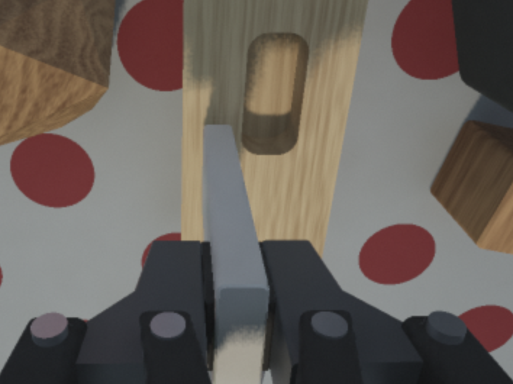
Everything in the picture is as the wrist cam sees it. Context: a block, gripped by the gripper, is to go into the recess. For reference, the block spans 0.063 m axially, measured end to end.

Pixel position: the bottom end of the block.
[216, 167]

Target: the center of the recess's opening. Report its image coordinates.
[273, 97]

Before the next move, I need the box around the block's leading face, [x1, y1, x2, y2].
[201, 124, 232, 207]

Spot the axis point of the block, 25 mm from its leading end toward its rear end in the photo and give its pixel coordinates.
[222, 217]

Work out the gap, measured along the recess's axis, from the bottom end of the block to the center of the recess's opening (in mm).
1.8

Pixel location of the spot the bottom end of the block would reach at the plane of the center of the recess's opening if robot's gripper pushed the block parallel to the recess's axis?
[216, 164]

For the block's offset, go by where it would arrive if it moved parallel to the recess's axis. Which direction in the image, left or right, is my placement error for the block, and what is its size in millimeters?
Left, 18.5 mm

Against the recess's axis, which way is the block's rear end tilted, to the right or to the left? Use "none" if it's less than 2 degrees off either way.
none

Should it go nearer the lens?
Yes

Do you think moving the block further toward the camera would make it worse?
No

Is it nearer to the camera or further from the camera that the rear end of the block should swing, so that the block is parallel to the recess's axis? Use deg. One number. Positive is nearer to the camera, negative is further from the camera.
-2

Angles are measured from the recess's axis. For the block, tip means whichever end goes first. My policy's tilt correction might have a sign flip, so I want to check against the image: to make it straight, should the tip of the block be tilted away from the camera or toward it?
The tip should be tilted toward the camera.
